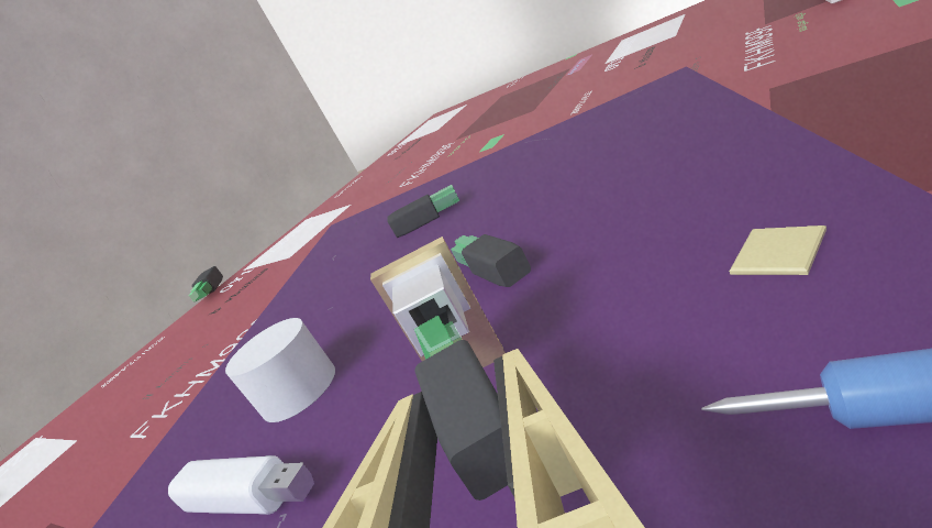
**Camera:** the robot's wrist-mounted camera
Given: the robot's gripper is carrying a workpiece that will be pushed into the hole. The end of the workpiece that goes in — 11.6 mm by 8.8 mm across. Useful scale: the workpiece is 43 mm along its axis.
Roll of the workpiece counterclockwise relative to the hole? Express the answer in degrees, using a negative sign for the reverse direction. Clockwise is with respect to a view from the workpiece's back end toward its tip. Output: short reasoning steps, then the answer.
Across its tip, its midline runs from (420, 348) to (452, 330)
Matched to the hole, that would run from (420, 348) to (451, 330)
So it's rolled about 1° clockwise
Answer: -1
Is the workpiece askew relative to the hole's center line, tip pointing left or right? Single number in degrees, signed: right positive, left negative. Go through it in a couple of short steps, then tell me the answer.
Tip at (436, 339)
30 mm back along its center line: (470, 415)
If it were straight, that would be at (450, 416)
The difference has a component of 20.3 px right
At about 5.18 px/mm, that's 20.3 / 5.18 = 3.9 mm
Its back end leans asin(3.9 / 30) = 7° that way, so its tip points left
Answer: -7
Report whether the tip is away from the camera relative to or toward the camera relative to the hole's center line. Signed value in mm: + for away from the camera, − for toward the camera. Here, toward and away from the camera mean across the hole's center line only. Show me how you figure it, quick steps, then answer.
Tip at (436, 339), hole at (432, 323)
Gap along the axis ≈ 7.3 mm
Pushed straight in, it lands at (433, 325)
Its miss has a component of 2.1 px away from the camera
Scale that way ≈ 3.45 px/mm
Offset = 2.1 / 3.45 = 0.6 mm
Answer: 0.6
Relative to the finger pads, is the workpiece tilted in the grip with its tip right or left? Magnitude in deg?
Left, 11 degrees
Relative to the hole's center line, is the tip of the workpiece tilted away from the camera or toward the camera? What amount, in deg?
Toward, 2 degrees
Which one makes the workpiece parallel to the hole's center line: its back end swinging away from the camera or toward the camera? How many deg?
Toward, 2 degrees
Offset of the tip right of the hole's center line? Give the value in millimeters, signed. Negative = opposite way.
0.3
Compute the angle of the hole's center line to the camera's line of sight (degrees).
28 degrees
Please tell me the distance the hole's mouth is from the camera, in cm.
13.7 cm
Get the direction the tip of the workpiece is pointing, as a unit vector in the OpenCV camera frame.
[-0.27, -0.36, 0.89]
